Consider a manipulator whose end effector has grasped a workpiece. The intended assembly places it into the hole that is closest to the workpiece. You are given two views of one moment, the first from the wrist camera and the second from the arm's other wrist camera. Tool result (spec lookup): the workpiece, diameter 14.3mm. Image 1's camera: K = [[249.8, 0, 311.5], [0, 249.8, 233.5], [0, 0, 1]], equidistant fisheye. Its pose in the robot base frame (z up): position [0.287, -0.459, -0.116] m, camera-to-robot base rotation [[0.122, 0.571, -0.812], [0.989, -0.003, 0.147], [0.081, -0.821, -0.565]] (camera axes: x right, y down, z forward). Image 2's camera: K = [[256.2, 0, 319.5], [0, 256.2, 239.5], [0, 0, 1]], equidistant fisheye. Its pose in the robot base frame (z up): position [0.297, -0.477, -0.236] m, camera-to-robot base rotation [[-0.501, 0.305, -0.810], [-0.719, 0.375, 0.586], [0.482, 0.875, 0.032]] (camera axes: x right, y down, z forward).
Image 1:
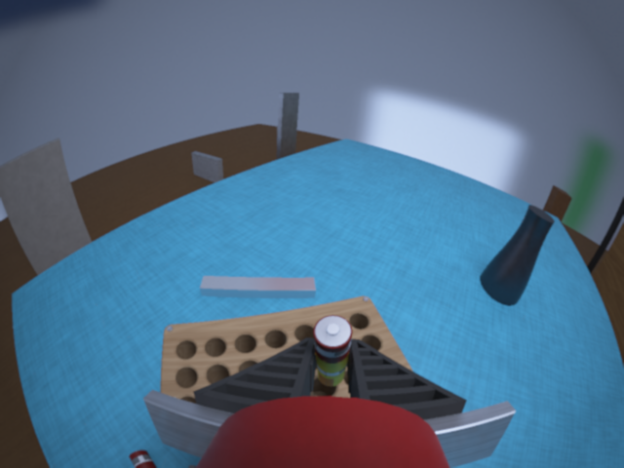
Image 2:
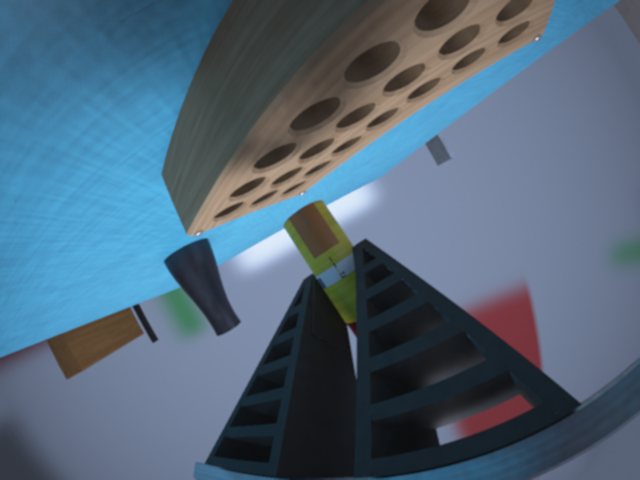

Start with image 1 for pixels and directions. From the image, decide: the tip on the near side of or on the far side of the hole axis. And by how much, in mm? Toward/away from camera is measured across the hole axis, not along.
0 mm
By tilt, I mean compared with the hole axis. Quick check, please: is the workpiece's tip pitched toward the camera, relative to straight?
No
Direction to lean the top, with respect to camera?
Away from the camera.
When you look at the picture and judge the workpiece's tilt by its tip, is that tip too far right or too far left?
The tip is too far right.
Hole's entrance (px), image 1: [324, 386]
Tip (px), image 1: [331, 374]
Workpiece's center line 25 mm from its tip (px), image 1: [331, 356]
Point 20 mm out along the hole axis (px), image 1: [329, 373]
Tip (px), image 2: [302, 213]
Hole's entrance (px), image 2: [276, 158]
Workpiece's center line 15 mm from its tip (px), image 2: [330, 254]
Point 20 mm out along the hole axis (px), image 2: [307, 214]
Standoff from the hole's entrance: 19 mm
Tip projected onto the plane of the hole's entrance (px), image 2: [274, 161]
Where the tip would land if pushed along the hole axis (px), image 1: [326, 386]
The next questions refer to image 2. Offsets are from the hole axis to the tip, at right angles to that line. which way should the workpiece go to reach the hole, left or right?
right
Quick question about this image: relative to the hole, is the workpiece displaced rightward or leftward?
It's displaced leftward.
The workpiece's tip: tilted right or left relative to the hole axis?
Left
